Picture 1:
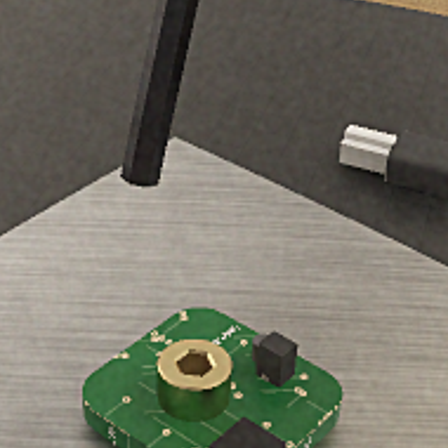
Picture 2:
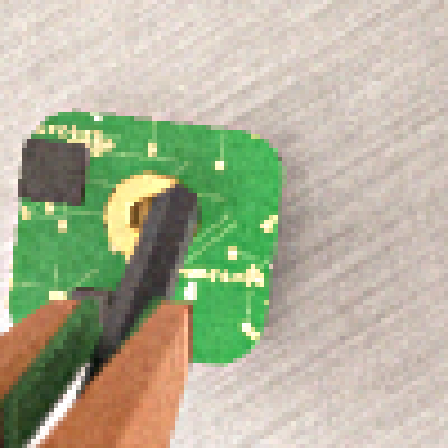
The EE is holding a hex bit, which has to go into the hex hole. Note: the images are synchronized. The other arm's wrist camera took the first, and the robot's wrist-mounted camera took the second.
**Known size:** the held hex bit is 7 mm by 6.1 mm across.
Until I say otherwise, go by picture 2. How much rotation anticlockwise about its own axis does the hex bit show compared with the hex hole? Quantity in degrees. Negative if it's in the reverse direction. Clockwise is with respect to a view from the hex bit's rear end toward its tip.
6.5

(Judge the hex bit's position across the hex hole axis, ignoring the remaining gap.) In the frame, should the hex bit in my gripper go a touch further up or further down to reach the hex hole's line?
down

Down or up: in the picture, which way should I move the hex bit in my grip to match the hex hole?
down

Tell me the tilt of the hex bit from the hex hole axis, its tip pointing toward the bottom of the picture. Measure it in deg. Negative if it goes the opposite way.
-21.9

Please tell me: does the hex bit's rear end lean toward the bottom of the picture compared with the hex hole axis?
Yes
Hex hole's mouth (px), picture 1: (194, 362)
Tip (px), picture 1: (139, 182)
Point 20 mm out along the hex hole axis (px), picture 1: (197, 284)
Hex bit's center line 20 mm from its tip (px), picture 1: (161, 75)
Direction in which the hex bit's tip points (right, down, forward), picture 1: [-0.22, 0.89, 0.41]
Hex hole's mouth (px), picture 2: (148, 217)
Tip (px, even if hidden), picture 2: (177, 204)
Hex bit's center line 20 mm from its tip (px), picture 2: (157, 261)
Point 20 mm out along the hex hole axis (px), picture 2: (125, 219)
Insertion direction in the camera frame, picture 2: [-0.04, 0.04, 1.00]
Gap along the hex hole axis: 39.8 mm
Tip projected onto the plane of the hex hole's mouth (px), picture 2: (216, 202)
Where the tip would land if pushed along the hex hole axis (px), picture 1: (141, 347)

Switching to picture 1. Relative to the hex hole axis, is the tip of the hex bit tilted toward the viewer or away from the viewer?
Toward

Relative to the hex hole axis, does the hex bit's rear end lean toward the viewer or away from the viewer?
Away
